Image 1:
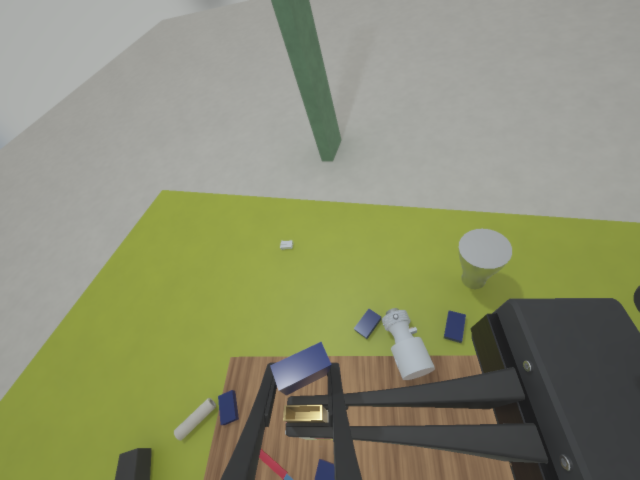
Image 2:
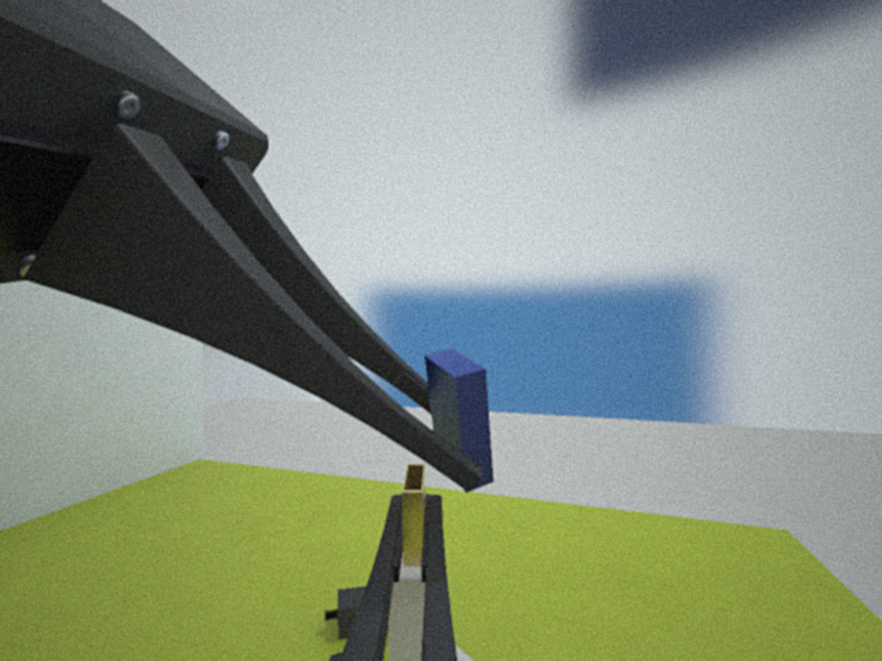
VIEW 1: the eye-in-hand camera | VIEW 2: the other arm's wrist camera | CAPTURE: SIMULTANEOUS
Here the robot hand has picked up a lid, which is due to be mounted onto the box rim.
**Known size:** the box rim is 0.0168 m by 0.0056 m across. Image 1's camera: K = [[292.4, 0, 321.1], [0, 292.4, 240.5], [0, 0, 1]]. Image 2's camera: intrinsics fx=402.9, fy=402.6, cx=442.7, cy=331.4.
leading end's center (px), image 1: (303, 375)
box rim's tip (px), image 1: (302, 412)
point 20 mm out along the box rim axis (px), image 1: (293, 406)
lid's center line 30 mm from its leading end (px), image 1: (301, 366)
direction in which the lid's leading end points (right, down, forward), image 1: [-0.03, 0.51, 0.86]
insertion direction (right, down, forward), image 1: [0.12, 0.58, 0.80]
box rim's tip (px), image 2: (414, 476)
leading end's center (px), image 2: (463, 469)
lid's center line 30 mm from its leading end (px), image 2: (454, 374)
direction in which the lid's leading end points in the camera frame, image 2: [0.10, 0.95, 0.29]
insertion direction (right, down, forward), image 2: [0.00, 0.99, 0.15]
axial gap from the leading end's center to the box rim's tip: 2.5 mm
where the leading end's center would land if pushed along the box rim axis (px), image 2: (463, 477)
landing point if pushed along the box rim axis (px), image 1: (304, 376)
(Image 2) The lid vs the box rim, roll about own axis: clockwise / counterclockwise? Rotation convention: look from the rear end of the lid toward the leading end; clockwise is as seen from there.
counterclockwise
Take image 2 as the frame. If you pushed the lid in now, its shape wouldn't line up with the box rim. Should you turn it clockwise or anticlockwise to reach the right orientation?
Turn it clockwise.
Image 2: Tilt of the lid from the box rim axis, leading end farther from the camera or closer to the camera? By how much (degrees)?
farther, 8°
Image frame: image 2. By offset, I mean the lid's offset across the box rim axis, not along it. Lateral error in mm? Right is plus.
14.3 mm
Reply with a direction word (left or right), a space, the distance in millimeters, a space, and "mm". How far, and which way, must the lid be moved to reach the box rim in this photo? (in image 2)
left 14.3 mm
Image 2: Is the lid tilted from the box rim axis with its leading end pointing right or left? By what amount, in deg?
right, 6°
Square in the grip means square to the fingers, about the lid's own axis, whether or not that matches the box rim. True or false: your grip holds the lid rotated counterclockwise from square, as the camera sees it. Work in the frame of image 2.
True
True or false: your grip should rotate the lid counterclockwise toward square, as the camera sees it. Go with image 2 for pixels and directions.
False
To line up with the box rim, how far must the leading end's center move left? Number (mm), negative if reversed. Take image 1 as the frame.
+0.2
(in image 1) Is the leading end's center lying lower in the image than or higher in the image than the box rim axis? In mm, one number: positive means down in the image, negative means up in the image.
-14.3
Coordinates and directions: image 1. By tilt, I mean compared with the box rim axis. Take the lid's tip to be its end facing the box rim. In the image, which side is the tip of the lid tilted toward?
Left
